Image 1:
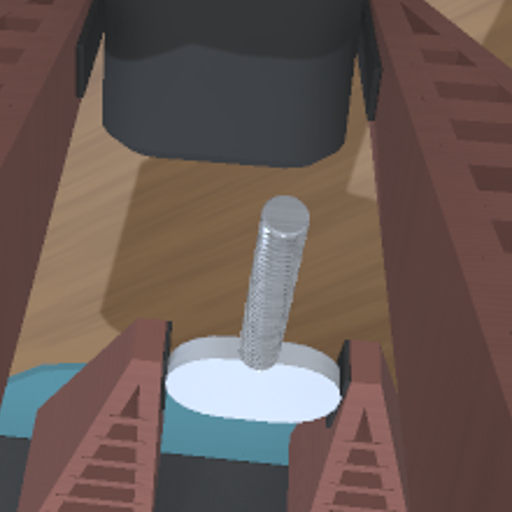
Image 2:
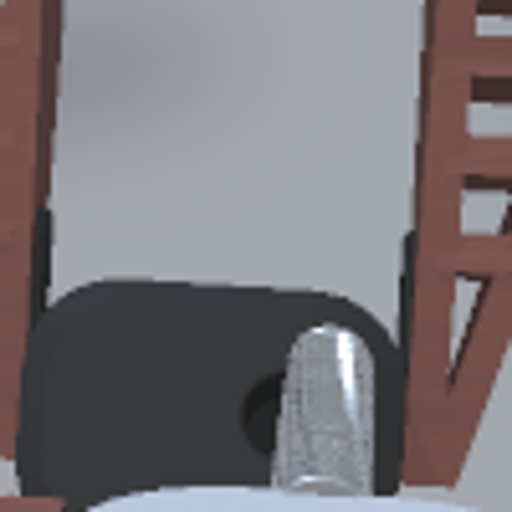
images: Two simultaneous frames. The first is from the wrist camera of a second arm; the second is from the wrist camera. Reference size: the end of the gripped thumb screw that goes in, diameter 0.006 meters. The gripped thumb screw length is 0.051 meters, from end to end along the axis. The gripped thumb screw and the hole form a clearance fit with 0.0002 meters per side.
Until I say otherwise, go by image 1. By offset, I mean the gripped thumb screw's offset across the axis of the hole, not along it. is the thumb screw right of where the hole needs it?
yes
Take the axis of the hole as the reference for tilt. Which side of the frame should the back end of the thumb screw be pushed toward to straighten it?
Right
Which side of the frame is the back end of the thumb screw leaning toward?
Left
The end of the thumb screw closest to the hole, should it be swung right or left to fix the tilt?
It should be swung left.
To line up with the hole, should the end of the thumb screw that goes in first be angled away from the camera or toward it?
away
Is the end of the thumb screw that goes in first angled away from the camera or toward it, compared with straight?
toward
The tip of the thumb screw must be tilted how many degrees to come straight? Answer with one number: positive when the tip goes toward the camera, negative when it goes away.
-20.9°
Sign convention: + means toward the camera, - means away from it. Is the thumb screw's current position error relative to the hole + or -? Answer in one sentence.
The error is +.
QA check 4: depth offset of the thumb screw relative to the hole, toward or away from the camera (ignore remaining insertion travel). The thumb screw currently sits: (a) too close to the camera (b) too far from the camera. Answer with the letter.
a
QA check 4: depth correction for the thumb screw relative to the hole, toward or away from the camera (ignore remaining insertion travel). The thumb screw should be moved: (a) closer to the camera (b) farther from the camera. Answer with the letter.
b
